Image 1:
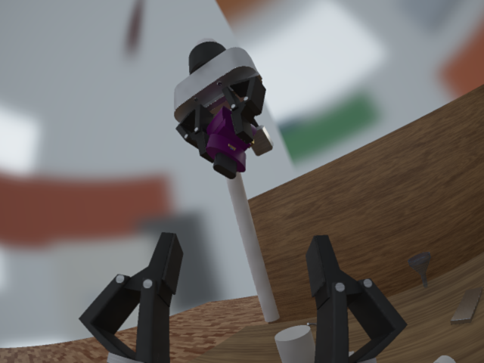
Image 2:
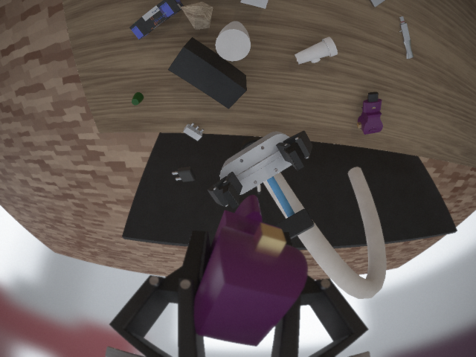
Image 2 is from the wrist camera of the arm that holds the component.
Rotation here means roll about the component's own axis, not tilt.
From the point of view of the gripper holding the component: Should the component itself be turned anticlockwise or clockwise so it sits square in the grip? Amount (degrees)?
anticlockwise, 20 degrees
